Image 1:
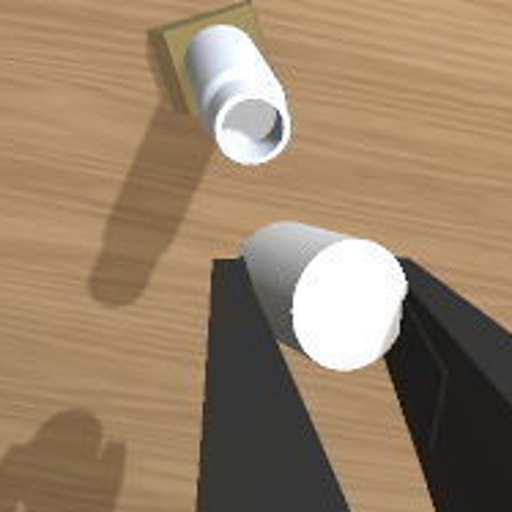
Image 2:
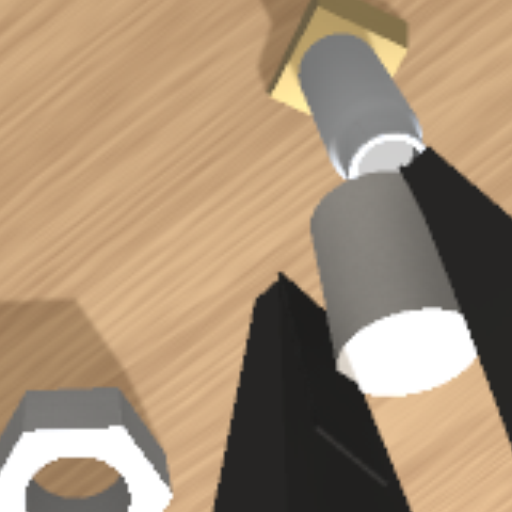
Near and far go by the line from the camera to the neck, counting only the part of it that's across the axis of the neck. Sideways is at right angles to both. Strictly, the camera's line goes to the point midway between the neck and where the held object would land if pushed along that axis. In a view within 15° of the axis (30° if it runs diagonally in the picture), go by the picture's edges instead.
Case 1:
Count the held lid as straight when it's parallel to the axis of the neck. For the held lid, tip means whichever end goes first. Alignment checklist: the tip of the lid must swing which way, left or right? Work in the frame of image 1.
right
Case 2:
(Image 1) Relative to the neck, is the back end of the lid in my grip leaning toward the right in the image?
Yes
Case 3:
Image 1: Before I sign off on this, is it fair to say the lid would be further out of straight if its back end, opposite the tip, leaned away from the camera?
No
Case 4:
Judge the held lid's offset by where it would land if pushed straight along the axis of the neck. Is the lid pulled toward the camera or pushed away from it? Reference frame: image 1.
pushed
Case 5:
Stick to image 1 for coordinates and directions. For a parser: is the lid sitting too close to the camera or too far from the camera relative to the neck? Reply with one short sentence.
It is too far from the camera.
